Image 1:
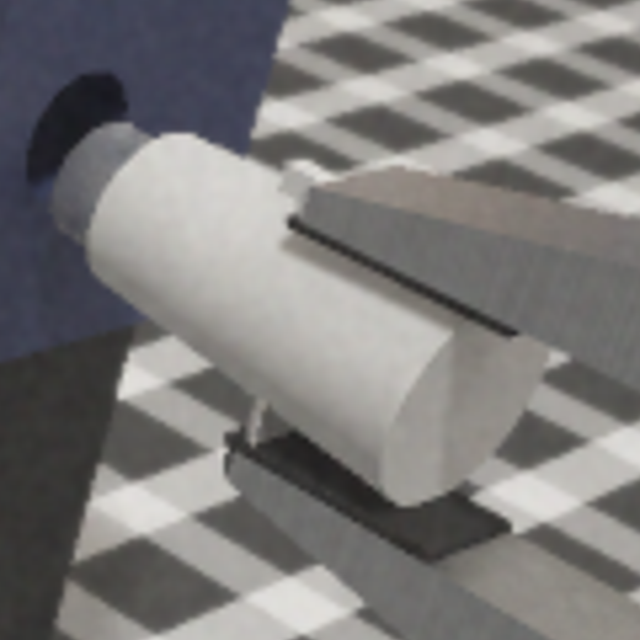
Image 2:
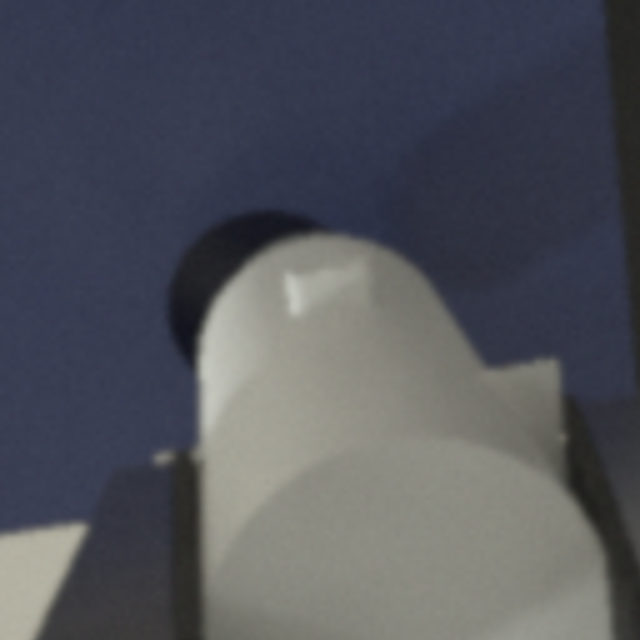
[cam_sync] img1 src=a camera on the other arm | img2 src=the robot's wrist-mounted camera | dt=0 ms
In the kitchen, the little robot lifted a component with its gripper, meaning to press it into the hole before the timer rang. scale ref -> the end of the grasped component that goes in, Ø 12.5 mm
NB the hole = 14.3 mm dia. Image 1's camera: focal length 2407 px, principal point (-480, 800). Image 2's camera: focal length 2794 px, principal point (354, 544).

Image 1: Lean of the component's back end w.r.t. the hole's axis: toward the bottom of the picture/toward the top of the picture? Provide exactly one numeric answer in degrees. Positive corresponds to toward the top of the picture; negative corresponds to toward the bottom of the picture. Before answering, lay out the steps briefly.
Leading end at (93, 177)
30 mm back along its center line: (308, 305)
If it were straight, that would be at (311, 297)
The difference has a component of 8.9 px toward the bottom of the picture
At about 10.81 px/mm, that's 8.9 / 10.81 = 0.8 mm
Its back end leans asin(0.8 / 30) = 2° that way, so its leading end points toward the top of the picture
So: -2
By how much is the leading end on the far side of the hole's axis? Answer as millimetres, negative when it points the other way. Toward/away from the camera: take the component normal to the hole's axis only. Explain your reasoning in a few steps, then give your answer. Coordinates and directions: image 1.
Image 1: leading end at (93, 177), hole at (76, 137)
Image 2: leading end at (313, 316), hole at (267, 306)
Let g be the gap along the axis, d the offset away from image 1's camera, and s the offset downward in image 1
s ≈ 2.7 mm
In image 1 it looks 3.6 mm out along the axis: 0.8 g + 0.6 d = 3.6
In image 2 it looks 1.2 mm out along the axis: 0.34 g - 0.82 d + 0.45 s = 1.2
Solving: g = 3.4 mm, d = 1.4 mm
So: 1.4
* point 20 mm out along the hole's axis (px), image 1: (217, 213)
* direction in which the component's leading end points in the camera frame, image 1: [-0.56, -0.57, 0.60]
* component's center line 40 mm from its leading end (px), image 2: (387, 554)
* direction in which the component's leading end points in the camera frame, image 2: [-0.12, -0.41, 0.90]
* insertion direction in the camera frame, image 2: [-0.09, -0.42, 0.91]
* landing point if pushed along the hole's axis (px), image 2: (310, 299)
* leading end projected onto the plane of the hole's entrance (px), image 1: (70, 164)
